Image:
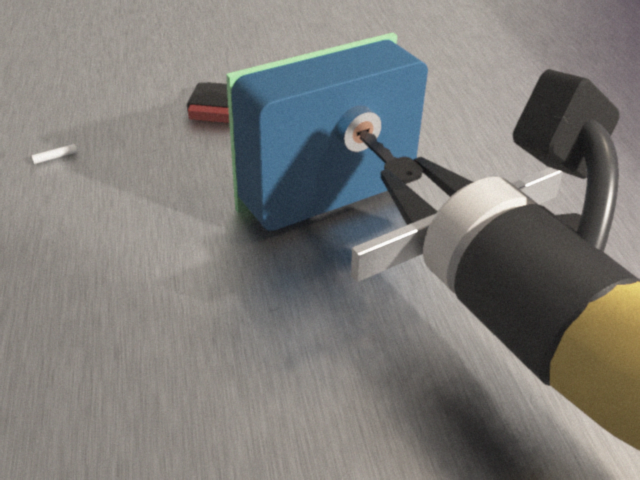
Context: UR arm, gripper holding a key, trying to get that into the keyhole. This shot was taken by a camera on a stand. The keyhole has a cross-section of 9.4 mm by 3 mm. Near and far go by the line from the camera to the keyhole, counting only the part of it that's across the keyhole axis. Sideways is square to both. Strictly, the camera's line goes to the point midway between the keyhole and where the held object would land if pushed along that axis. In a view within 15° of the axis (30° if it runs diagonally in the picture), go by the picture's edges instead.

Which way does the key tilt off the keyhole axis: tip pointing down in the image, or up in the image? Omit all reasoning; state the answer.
up

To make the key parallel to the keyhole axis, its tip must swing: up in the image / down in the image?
down

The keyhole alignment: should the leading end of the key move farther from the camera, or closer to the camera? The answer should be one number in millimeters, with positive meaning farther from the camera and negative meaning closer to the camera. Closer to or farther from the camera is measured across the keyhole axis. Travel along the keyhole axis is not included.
-0.1

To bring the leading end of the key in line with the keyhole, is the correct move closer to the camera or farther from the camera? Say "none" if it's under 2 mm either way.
none

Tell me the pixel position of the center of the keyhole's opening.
(363, 132)

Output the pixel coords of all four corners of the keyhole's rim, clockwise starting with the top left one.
(356, 132), (369, 128), (369, 132), (356, 136)

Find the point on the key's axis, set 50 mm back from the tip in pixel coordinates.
(411, 178)

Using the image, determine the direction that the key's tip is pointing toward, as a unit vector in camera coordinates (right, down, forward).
[-0.50, -0.60, 0.62]

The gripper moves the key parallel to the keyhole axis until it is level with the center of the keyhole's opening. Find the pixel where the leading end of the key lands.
(363, 132)

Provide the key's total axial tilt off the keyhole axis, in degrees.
2°
